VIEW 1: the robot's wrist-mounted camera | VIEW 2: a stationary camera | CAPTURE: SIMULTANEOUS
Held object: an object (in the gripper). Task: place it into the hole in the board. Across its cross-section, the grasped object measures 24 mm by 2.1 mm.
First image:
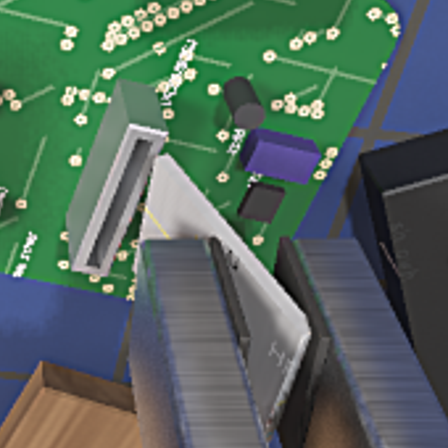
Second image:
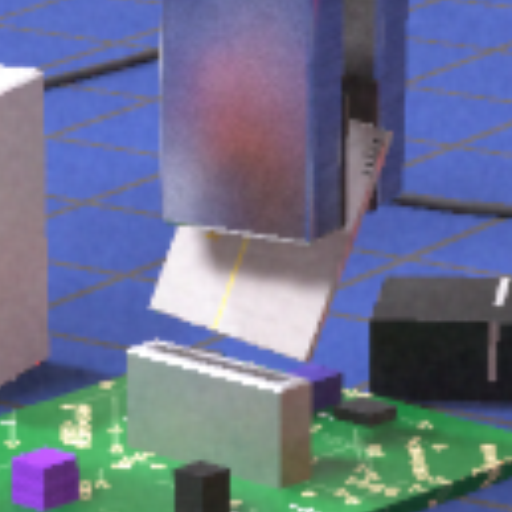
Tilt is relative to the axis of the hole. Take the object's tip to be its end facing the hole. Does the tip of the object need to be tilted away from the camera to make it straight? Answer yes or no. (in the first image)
yes
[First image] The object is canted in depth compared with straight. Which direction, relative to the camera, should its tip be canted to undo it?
Away from the camera
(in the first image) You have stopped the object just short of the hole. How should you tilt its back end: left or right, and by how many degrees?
Left, 21.1°
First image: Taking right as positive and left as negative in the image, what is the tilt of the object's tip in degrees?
-21.1°
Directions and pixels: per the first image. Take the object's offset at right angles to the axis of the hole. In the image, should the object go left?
Yes
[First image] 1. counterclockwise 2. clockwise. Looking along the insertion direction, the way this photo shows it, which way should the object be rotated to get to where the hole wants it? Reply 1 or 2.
2
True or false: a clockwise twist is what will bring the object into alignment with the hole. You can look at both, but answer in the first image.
True
